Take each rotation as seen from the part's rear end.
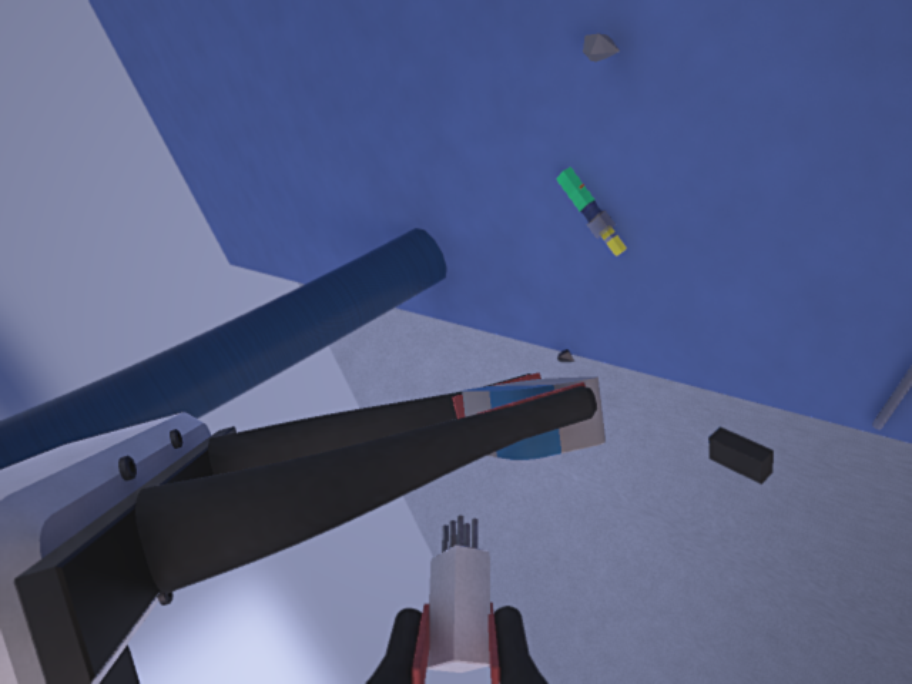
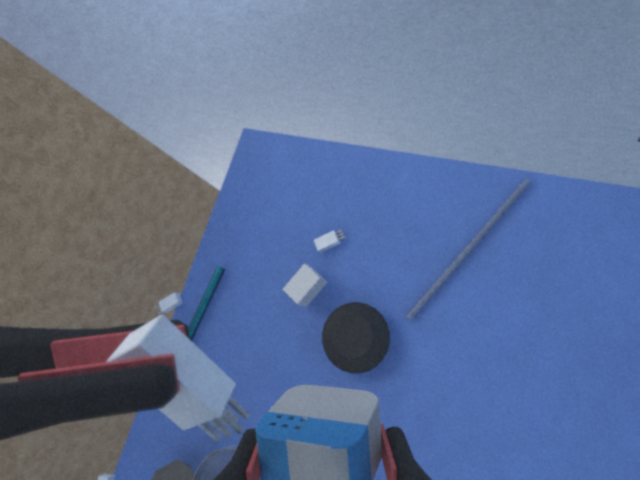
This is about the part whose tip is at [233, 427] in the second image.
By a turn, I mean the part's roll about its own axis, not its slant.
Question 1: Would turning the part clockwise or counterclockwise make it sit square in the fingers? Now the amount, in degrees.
counterclockwise, 30°

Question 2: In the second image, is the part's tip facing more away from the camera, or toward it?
away
